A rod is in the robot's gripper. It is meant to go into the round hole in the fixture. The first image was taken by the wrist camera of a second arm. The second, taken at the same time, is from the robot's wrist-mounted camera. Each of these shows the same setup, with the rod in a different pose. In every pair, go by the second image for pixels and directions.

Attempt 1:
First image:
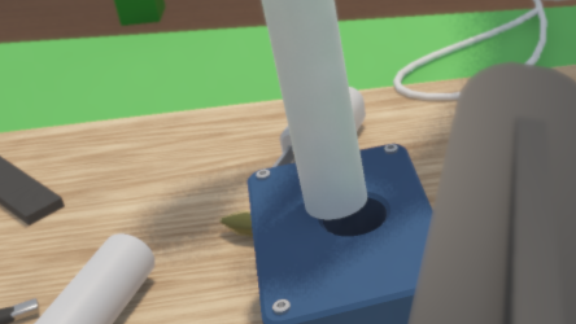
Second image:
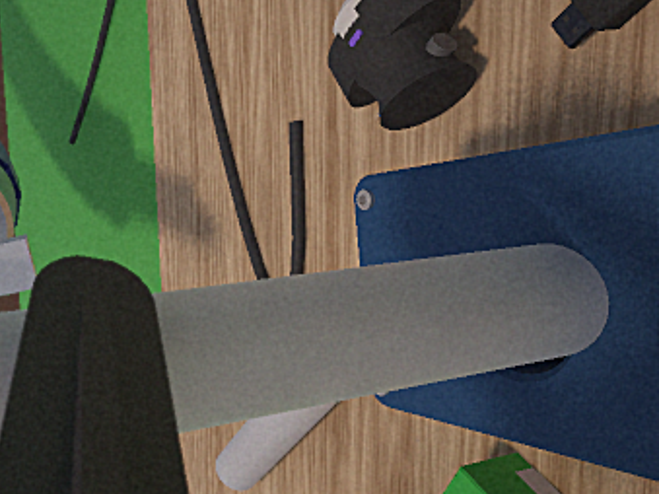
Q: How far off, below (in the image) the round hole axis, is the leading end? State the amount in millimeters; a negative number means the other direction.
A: -3
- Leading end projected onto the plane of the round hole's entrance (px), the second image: [549, 299]

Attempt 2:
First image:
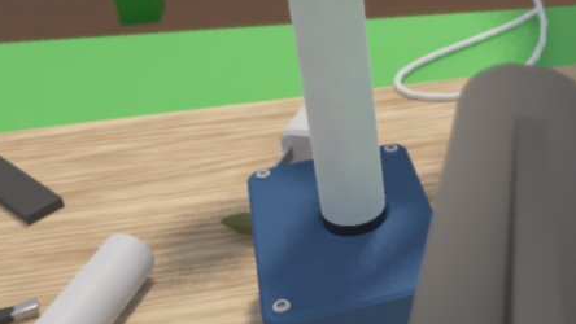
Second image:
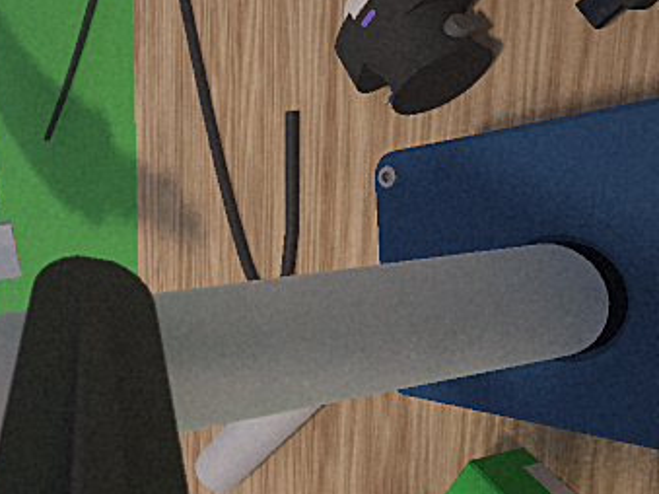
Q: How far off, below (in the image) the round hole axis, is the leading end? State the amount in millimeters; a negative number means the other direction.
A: 0
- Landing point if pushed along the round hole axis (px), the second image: [557, 298]

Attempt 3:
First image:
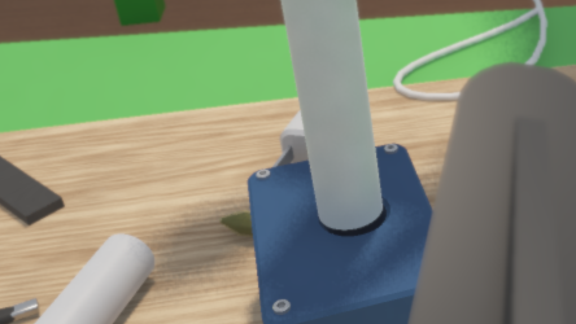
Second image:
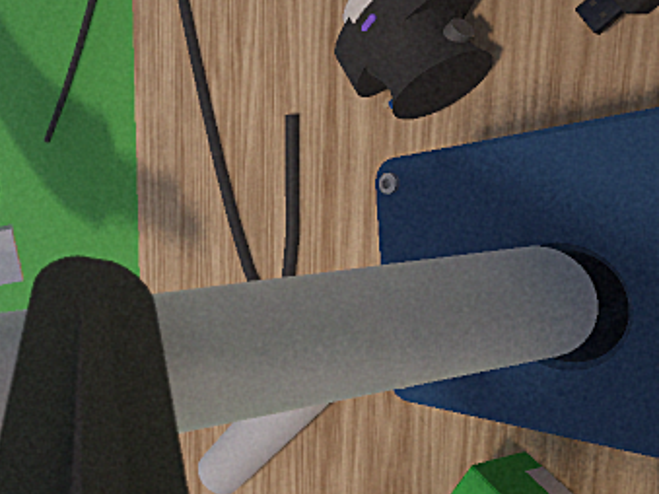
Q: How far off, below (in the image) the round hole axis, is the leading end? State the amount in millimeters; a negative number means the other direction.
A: -1
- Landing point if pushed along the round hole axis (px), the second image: [547, 299]

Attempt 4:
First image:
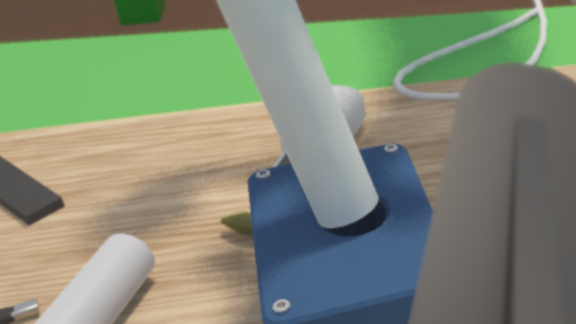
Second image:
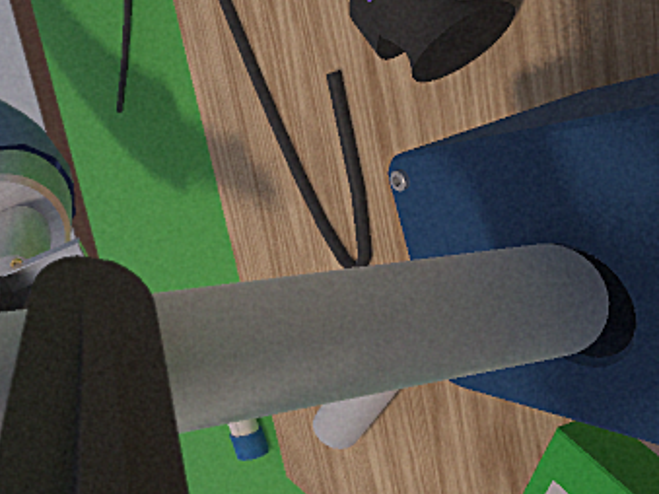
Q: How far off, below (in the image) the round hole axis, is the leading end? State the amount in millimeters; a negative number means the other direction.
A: -2
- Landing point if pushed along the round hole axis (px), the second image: [561, 294]

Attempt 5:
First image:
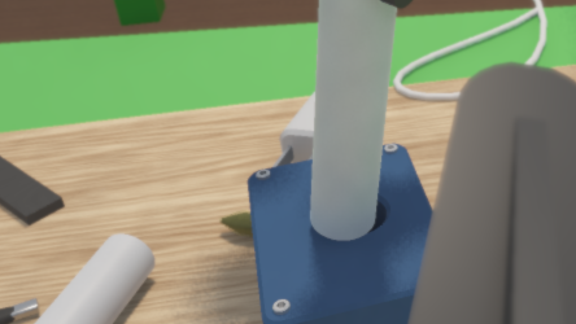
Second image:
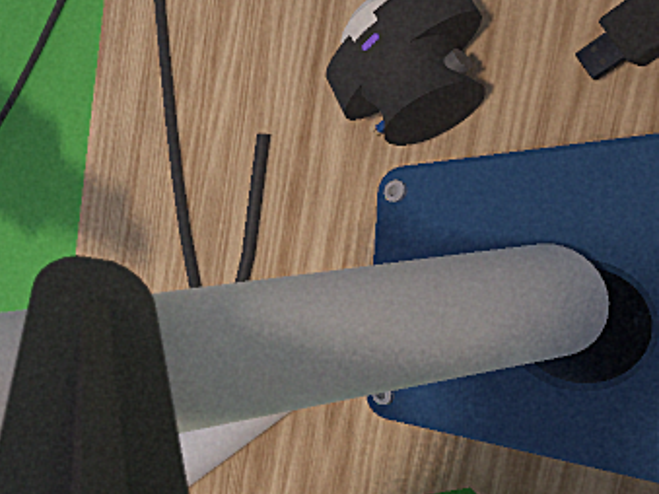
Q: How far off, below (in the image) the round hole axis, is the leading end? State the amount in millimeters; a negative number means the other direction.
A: -4
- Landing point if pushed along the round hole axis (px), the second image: [552, 300]

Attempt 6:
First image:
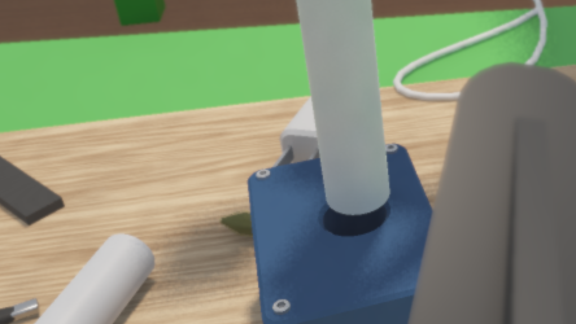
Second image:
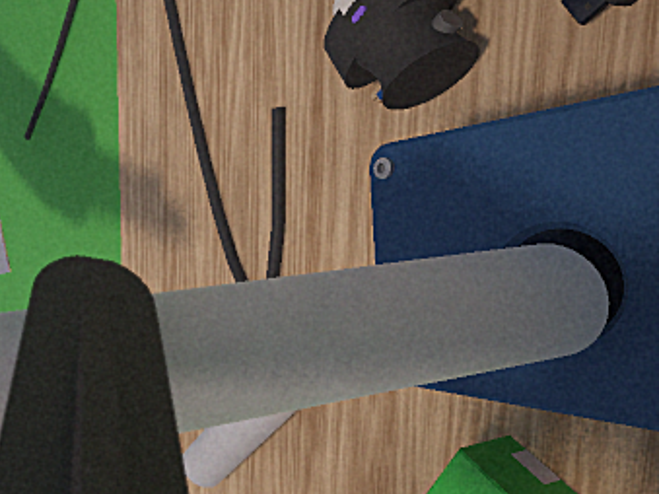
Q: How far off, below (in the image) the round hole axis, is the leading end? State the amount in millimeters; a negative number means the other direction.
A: 2
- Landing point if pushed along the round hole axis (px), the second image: [566, 296]
